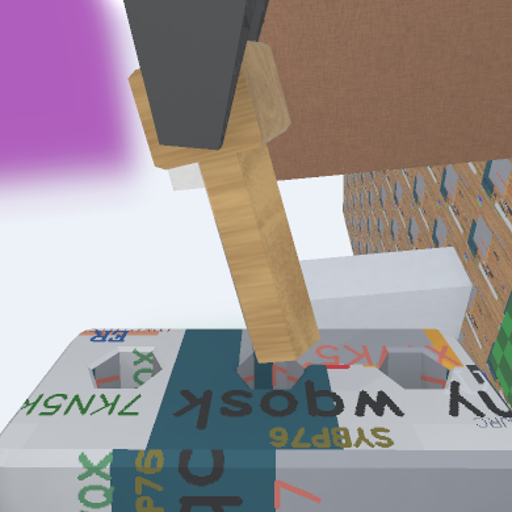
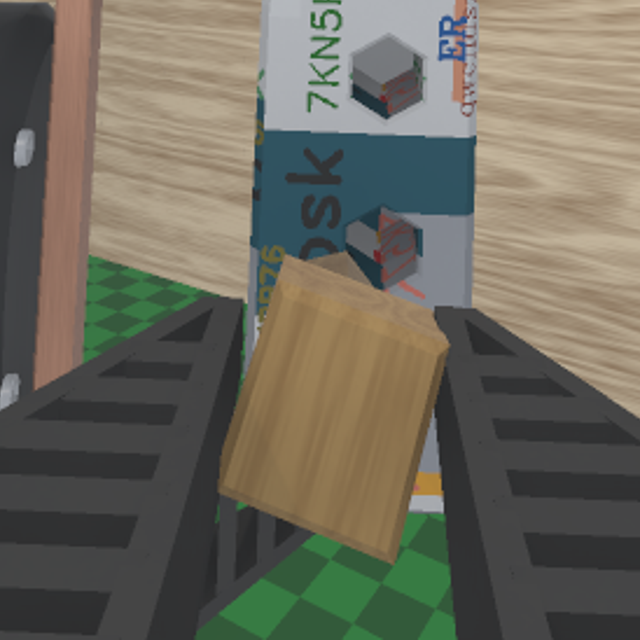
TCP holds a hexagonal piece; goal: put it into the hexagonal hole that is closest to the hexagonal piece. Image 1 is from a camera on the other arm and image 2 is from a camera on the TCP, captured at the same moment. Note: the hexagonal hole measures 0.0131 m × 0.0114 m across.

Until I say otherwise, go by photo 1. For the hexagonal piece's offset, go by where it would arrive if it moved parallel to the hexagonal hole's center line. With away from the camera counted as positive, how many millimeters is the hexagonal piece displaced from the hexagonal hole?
-7.4 mm
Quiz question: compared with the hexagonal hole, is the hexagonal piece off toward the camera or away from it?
Toward it
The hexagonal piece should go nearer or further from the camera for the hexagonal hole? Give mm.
Further, 7.4 mm.
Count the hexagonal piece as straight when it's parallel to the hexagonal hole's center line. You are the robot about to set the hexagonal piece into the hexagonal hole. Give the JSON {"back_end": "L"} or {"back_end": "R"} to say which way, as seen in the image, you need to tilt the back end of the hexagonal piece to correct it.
{"back_end": "R"}
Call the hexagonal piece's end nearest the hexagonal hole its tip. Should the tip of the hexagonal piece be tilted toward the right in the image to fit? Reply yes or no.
no
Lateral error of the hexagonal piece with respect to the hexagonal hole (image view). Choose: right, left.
Right
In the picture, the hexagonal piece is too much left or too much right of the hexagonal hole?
Too much right
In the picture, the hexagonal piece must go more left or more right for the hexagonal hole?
More left
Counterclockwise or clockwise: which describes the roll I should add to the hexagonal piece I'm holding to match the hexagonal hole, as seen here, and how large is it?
Counterclockwise, 17°.
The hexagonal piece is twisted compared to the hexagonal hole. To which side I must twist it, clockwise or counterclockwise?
Counterclockwise
